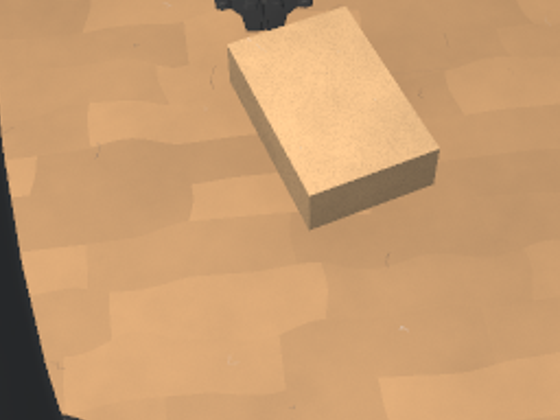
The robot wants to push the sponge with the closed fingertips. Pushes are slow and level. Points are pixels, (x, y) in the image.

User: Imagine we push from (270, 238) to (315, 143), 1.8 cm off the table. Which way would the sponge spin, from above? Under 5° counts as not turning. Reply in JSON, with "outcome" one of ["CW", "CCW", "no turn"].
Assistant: {"outcome": "CCW"}
